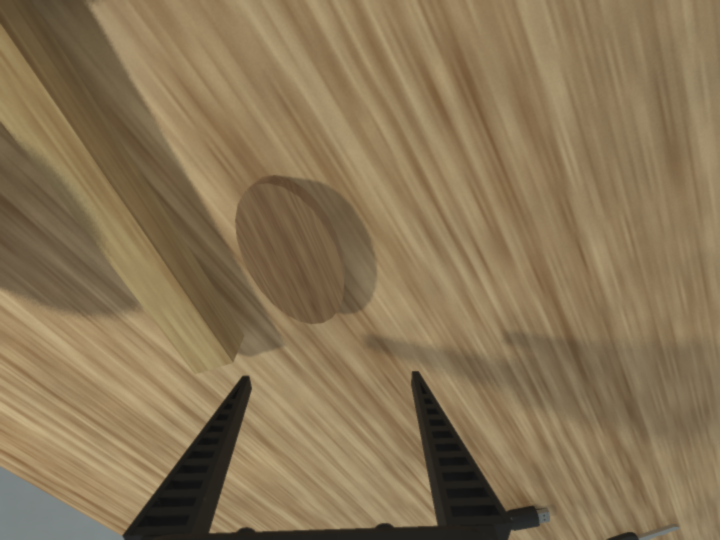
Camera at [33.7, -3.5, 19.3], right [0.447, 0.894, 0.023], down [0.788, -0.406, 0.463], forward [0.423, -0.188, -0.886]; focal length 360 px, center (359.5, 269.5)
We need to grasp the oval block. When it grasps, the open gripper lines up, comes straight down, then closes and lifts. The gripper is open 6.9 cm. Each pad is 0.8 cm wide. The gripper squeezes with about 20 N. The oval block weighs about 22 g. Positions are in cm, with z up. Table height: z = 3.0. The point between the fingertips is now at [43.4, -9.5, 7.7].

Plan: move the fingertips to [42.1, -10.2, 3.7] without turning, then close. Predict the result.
It slips out as the fingers close.

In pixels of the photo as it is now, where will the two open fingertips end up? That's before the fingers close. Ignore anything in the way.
[243, 312] and [376, 309]

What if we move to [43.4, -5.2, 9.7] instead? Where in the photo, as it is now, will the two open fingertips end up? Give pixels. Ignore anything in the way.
[336, 380] and [527, 375]

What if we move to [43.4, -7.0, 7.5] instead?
[302, 356] and [465, 352]

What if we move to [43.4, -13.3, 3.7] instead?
[211, 351] and [337, 348]

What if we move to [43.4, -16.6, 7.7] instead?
[123, 435] and [271, 430]

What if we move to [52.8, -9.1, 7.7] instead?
[357, 494] and [484, 490]

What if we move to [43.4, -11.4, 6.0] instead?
[226, 368] and [369, 364]

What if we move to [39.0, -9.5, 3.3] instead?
[220, 254] and [362, 252]
